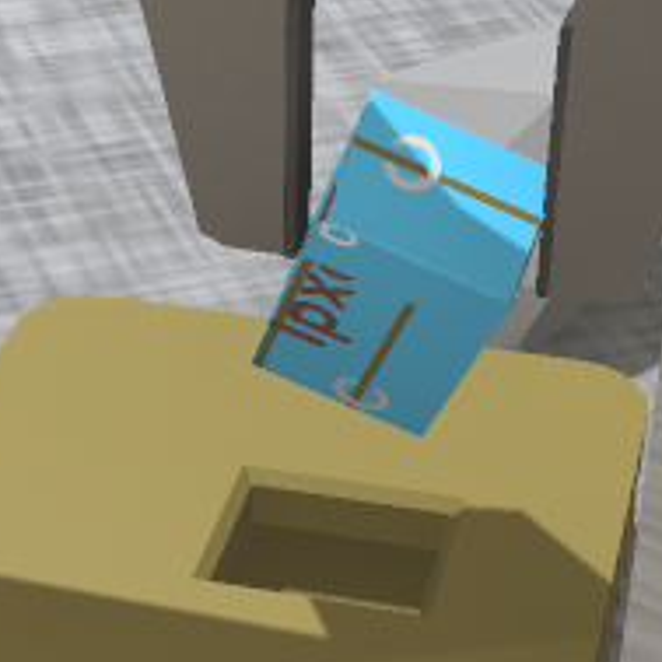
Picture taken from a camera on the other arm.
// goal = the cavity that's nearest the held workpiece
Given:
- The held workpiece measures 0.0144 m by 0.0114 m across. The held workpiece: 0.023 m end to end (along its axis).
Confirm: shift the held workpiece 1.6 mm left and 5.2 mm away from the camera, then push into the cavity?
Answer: No. That move goes the wrong way. Swing the held workpiece's top 13° left and 31° away from the camera, pivoting on its tip. Roll it 2° counterclockwise, as seen from its top. Shift the held workpiece 1.6 mm left and 5.2 mm towards the camera. Then guide it straight in.

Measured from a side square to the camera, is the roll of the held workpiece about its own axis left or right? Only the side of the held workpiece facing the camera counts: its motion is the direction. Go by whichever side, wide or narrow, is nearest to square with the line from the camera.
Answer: right
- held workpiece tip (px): [359, 341]
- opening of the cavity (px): [332, 537]
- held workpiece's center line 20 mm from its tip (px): [431, 214]
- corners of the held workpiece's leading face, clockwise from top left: [298, 244], [465, 318], [420, 438], [249, 364]
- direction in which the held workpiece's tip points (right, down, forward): [-0.22, 0.33, 0.92]
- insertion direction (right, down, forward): [-0.01, 0.78, 0.63]
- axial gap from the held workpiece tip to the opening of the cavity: 15.2 mm
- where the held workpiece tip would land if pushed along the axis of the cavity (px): [353, 500]
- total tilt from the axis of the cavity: 34°
